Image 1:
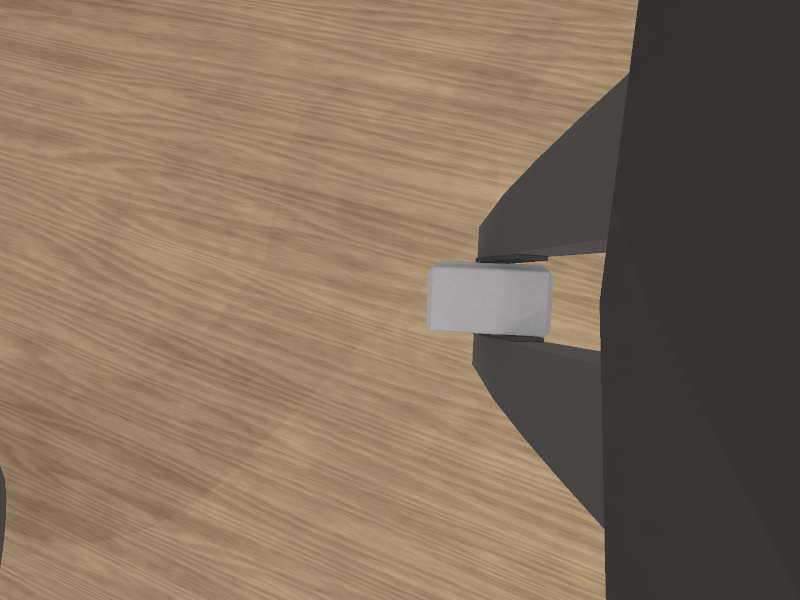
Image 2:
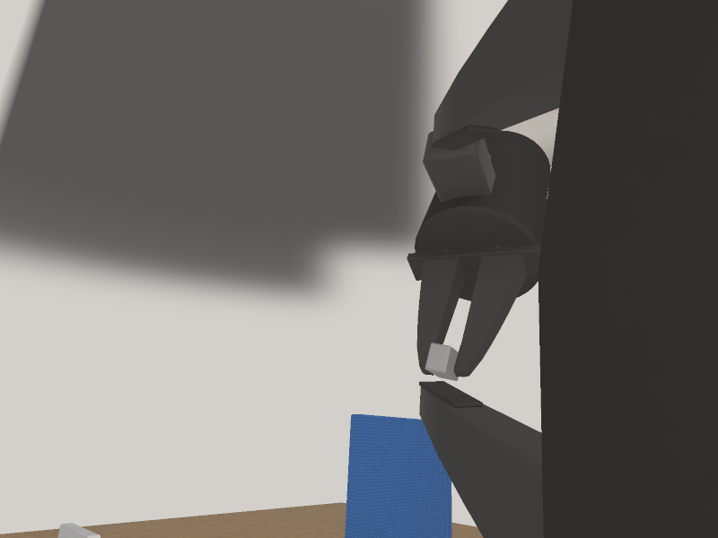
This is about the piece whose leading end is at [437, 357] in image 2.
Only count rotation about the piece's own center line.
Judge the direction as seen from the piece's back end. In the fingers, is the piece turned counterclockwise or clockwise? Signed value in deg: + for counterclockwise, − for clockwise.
8
